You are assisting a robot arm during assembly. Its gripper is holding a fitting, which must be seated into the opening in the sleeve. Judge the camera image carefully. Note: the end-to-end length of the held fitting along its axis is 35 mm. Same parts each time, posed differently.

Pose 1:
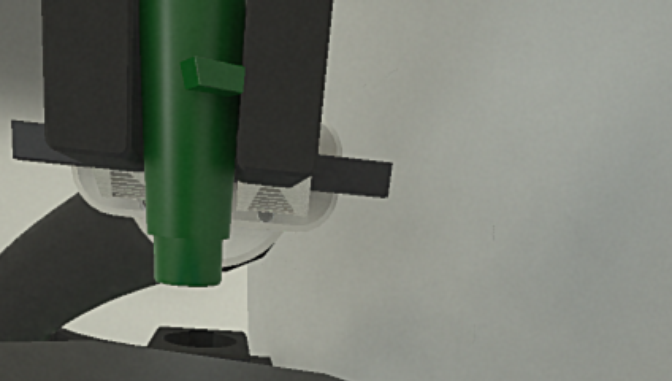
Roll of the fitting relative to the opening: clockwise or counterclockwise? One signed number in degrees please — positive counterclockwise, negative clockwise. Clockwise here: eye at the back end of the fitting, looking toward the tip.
26

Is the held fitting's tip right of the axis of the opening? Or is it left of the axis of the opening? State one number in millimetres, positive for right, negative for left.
-2.0

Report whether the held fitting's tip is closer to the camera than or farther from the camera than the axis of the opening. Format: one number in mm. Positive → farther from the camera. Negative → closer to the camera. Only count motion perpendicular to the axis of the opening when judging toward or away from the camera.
0.5

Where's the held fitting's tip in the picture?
x=188, y=282

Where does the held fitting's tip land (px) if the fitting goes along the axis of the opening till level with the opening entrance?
x=186, y=337

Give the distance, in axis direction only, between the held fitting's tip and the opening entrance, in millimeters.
8.2 mm

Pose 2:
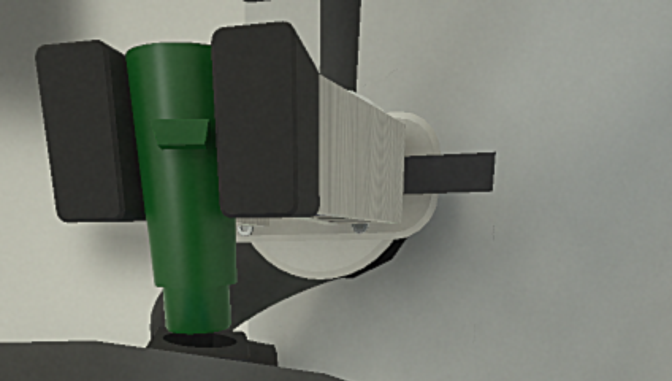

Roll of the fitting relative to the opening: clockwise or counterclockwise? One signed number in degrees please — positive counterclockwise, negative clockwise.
0

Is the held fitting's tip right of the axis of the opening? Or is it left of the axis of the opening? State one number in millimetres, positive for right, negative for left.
-0.2

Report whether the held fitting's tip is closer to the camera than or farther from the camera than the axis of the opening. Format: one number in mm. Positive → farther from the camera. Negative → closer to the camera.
0.5

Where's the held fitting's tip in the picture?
x=198, y=327

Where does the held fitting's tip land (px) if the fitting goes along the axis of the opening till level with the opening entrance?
x=198, y=338

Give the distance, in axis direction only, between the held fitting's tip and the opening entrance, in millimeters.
1.6 mm

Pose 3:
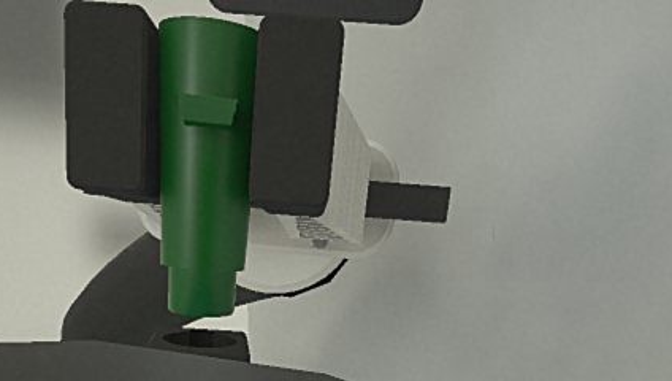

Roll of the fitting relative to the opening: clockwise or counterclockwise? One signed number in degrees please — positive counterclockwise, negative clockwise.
0

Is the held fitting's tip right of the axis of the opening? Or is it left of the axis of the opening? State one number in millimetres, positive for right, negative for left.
0.0

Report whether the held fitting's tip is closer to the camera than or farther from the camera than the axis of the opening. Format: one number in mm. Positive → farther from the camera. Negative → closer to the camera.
-0.1

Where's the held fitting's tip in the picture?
x=201, y=311

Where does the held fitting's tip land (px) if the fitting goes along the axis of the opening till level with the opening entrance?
x=200, y=339

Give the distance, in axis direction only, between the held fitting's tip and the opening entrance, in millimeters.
4.1 mm

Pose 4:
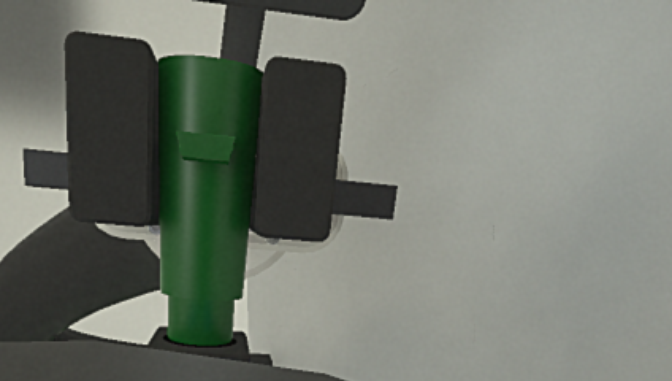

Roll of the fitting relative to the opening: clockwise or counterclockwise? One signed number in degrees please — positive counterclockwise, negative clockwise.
0

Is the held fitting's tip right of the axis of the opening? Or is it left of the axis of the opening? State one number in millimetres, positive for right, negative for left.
0.0

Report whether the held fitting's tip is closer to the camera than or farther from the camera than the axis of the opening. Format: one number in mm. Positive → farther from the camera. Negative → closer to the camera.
0.0

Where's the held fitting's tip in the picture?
x=200, y=338

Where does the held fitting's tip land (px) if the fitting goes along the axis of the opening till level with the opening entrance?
x=200, y=339

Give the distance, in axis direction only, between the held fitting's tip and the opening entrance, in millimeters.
0.2 mm

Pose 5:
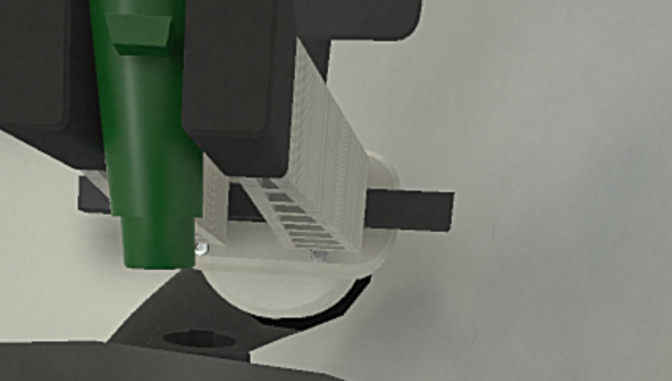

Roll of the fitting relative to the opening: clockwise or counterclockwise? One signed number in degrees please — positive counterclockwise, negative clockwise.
0

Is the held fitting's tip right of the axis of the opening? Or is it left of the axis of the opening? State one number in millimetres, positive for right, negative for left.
-5.8

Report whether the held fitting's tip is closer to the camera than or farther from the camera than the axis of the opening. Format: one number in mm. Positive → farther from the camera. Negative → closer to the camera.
-3.4

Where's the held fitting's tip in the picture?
x=160, y=266

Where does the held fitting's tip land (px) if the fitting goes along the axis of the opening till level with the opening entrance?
x=158, y=342

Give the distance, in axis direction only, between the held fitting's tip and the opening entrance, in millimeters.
10.4 mm

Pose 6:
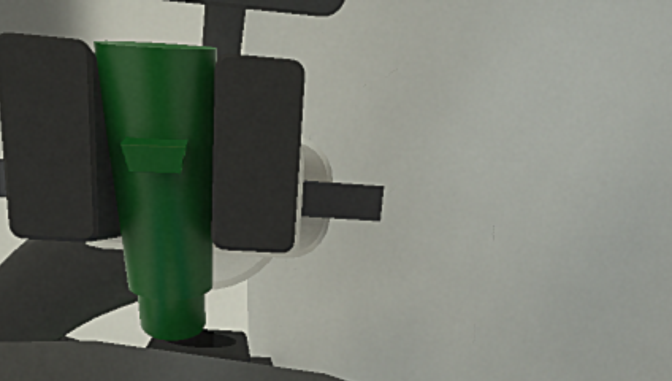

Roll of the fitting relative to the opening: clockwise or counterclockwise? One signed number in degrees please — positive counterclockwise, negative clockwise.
0

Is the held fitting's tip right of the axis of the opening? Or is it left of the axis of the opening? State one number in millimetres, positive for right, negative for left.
-3.9

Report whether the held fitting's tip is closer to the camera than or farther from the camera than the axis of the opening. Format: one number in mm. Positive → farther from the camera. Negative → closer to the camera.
1.8

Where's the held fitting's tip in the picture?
x=173, y=325

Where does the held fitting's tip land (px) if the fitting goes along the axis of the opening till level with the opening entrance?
x=173, y=335

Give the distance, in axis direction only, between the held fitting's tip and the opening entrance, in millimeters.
1.5 mm
